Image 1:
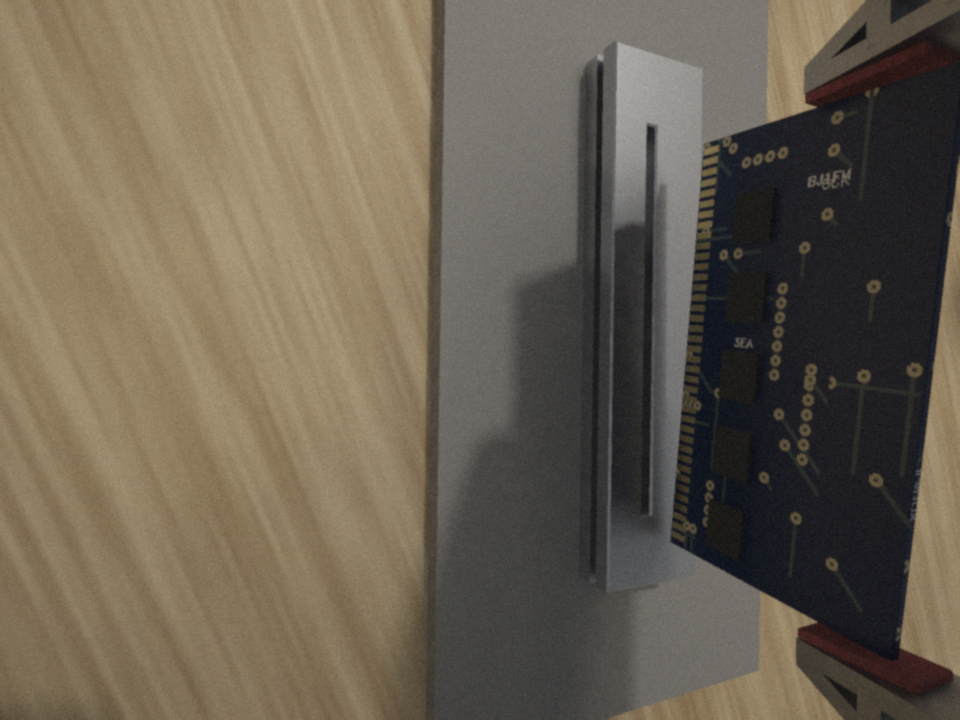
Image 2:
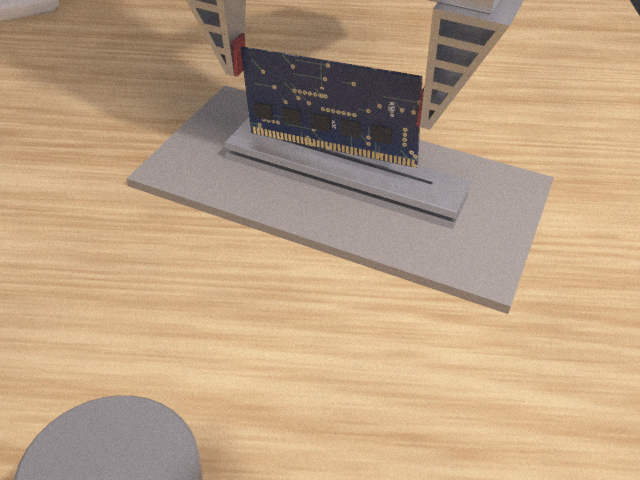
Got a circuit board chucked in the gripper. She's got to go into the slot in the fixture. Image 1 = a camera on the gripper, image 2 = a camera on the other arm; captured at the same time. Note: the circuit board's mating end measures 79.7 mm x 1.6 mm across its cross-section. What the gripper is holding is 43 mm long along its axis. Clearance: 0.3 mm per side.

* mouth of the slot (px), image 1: (649, 320)
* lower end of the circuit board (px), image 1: (688, 348)
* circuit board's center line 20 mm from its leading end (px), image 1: (777, 358)
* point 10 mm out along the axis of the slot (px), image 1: (685, 317)
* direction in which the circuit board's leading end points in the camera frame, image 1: [-0.41, -0.10, 0.91]
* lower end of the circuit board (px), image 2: (331, 149)
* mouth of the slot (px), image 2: (346, 157)
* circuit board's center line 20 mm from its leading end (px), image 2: (329, 109)
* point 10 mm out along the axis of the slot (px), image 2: (348, 139)
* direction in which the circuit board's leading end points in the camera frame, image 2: [0.05, 0.76, 0.65]
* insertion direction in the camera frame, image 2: [-0.04, 0.73, 0.69]
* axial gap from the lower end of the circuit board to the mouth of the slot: 6 mm
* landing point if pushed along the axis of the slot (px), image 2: (330, 160)
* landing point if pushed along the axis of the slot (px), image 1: (667, 349)

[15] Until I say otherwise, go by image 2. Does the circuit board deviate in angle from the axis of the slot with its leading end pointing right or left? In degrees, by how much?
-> 4.8° right

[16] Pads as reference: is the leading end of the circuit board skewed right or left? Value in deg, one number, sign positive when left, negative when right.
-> -5.3

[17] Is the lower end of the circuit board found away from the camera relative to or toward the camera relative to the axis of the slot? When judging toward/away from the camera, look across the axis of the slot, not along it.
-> toward

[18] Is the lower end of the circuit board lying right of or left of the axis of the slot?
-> left

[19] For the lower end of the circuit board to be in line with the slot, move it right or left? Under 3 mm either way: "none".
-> right
